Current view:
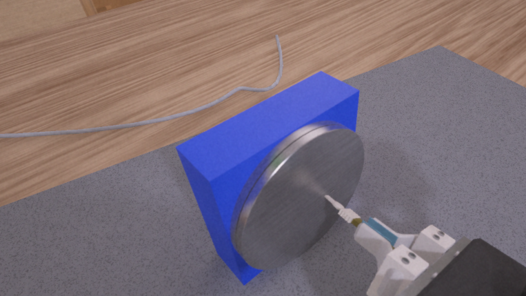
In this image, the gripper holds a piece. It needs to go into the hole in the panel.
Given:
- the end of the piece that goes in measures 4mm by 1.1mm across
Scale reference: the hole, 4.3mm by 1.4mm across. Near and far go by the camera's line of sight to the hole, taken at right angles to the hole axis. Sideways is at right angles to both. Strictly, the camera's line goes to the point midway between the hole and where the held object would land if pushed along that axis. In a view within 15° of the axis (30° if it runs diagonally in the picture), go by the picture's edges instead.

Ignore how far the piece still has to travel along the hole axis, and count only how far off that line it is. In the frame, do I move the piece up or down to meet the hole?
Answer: up
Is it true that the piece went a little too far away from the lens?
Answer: No
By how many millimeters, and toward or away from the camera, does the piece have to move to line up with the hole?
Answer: 3.4 mm away from the camera.
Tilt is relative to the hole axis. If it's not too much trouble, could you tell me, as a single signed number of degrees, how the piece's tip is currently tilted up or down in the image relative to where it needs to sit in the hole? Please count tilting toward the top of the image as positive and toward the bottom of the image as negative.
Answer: +2.0°
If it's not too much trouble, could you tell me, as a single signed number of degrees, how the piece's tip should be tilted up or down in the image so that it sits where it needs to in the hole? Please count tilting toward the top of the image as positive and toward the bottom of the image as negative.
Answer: -2.0°
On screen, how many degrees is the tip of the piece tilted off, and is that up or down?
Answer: 2.0°, up
